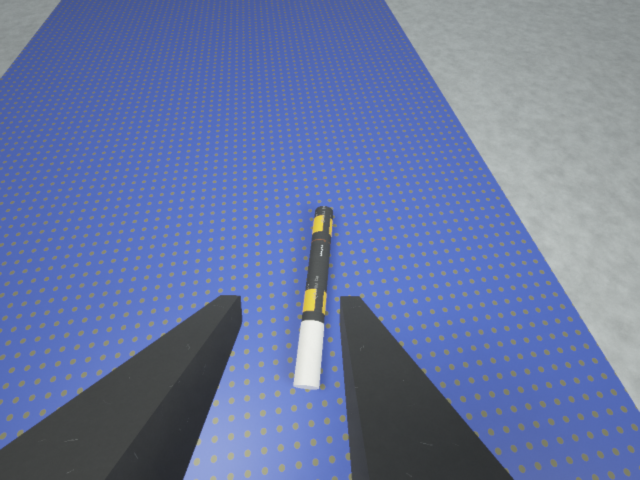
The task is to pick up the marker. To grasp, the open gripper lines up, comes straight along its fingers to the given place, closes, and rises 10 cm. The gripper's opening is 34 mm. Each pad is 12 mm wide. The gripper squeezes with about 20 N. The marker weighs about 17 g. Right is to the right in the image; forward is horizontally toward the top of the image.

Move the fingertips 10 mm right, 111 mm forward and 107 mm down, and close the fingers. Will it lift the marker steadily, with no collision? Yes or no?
Yes

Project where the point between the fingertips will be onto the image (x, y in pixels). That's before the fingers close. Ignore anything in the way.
(319, 227)

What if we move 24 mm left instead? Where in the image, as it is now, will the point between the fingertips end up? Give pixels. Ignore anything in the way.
(222, 308)

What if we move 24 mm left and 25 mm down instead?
(236, 330)

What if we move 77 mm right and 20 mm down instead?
(486, 326)

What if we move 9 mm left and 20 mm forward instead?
(271, 257)
